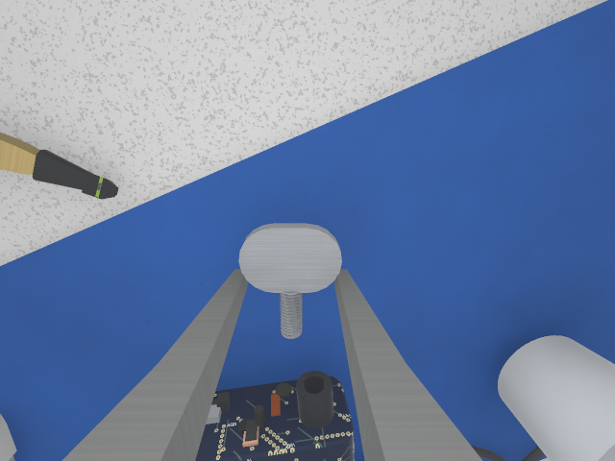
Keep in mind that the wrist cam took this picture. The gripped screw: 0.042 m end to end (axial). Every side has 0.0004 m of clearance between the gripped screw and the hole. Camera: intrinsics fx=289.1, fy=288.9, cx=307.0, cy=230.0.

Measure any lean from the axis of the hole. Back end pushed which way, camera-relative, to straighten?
Away from the camera.
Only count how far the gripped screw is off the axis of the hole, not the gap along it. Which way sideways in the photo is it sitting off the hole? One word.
left
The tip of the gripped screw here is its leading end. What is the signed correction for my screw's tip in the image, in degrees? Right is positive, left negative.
4°
